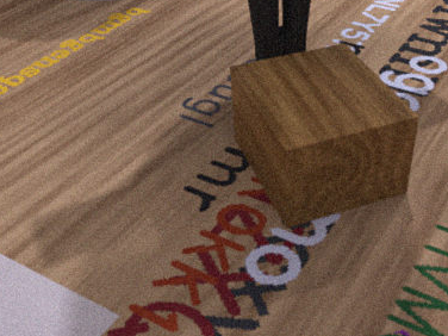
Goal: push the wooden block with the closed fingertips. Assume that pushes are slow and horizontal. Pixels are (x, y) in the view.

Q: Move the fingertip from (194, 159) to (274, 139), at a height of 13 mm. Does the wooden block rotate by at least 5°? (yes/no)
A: no
